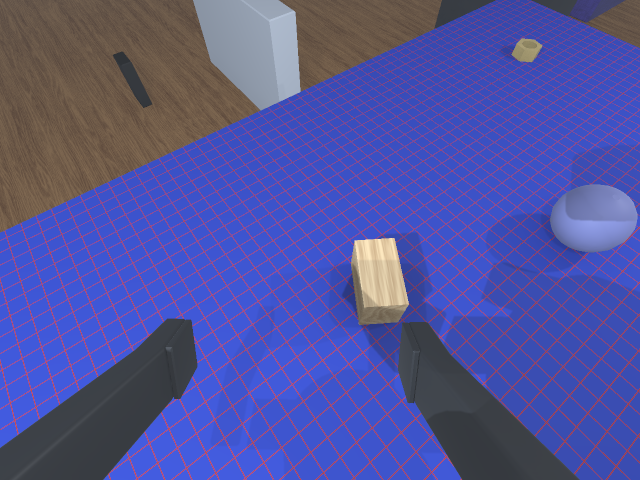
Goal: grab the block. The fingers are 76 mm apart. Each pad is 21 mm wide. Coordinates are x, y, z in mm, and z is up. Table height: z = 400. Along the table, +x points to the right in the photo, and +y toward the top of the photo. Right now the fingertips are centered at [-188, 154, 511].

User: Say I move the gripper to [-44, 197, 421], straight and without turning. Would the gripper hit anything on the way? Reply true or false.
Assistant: false
